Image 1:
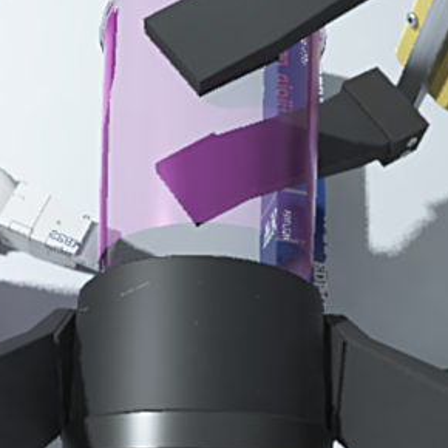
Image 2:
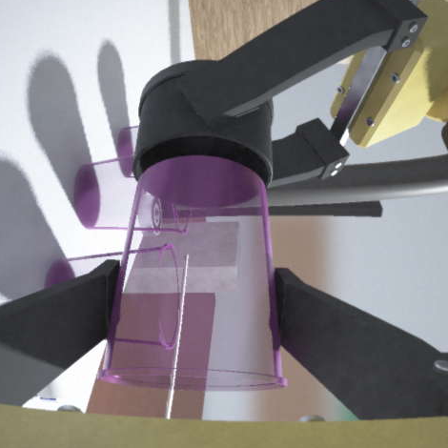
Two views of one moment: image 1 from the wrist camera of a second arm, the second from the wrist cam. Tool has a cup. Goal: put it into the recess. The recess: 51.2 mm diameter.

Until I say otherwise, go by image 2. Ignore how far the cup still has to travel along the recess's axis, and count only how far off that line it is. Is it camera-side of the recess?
Yes.
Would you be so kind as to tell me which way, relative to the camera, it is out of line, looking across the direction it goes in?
Toward the camera
